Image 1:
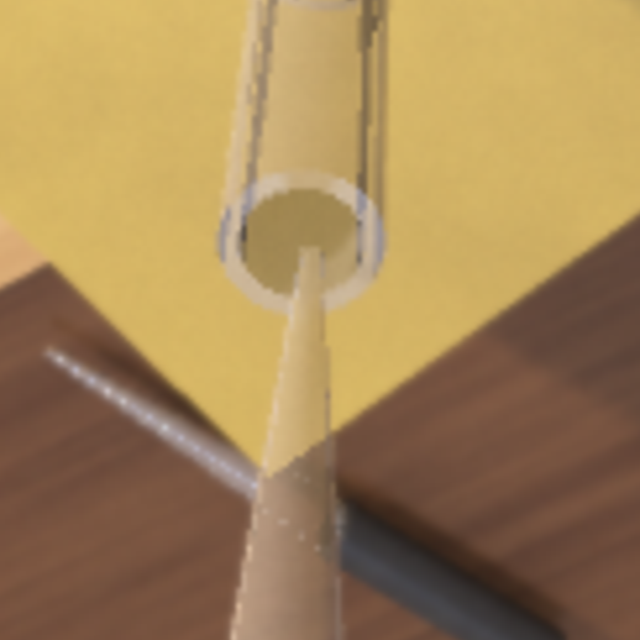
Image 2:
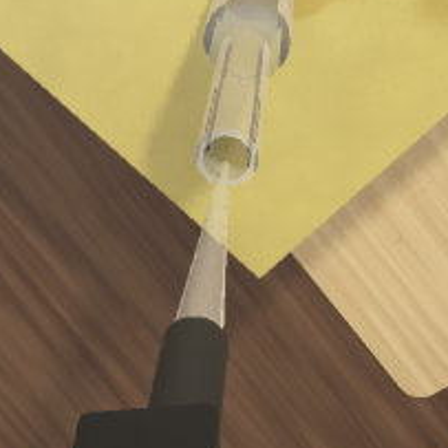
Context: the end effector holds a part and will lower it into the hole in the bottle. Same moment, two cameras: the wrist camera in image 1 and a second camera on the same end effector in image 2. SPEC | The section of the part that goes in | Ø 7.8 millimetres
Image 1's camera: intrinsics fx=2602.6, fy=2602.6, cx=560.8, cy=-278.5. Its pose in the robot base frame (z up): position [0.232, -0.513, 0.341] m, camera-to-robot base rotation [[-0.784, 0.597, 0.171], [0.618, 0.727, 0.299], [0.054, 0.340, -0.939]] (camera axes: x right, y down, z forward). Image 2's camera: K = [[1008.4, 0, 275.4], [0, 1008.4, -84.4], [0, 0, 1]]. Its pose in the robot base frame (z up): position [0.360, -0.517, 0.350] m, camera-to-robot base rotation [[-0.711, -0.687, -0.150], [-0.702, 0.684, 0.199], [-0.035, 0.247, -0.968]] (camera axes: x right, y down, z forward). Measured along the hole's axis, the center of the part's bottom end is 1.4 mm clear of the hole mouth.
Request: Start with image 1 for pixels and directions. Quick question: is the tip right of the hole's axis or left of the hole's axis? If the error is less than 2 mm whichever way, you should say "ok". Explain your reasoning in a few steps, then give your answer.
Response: Tip at x=311, y=255, hole at x=301, y=243
Gap along the axis ≈ 1.4 mm
Pushed straight in, it lands at x=311, y=245
Its miss has a component of 10.2 px right
Scale that way ≈ 13.31 px/mm
Offset = 10.2 / 13.31 = 0.8 mm
=> ok
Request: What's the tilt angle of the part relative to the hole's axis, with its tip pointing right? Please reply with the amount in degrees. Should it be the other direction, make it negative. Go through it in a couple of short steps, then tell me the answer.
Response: Tip at x=311, y=255
30 mm back along its center line: x=295, y=504
If it were straight, that would be at x=294, y=505
The difference has a component of 1.3 px right
At about 15.66 px/mm, that's 1.3 / 15.66 = 0.1 mm
Its rear end leans asin(0.1 / 30) = 0° that way
=> 0
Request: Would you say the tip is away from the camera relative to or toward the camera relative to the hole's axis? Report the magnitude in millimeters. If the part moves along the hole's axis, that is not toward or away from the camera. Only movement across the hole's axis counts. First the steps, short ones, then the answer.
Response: Image 1: tip at x=311, y=255, hole at x=301, y=243
Image 2: tip at x=225, y=165, hole at x=226, y=158
Let g be the gap along the axis, d the offset away from image 1's camera, and s the offset to the right in image 1
s ≈ 0.8 mm
In image 1 it looks 0.9 mm out along the axis: 0.52 g + 0.85 d = 0.9
In image 2 it looks 0.0 mm across the axis (right is positive): -0.98 d + 0.19 s = 0.0
Solving: g = 1.5 mm, d = 0.2 mm
=> 0.2 mm away
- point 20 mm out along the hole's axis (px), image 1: x=290, y=398
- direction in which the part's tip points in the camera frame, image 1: [-0.06, -0.34, 0.94]
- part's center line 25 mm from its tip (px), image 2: x=213, y=236
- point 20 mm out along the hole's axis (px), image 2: x=217, y=211
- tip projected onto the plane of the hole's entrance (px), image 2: x=226, y=161
